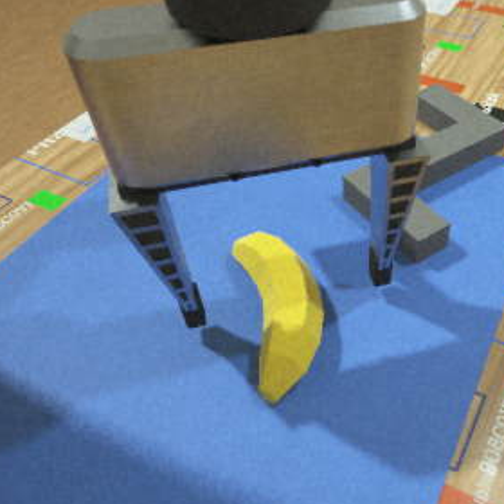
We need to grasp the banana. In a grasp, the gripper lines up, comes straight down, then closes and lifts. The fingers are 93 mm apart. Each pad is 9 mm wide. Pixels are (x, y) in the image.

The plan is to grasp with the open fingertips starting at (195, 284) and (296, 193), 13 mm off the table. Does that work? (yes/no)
no
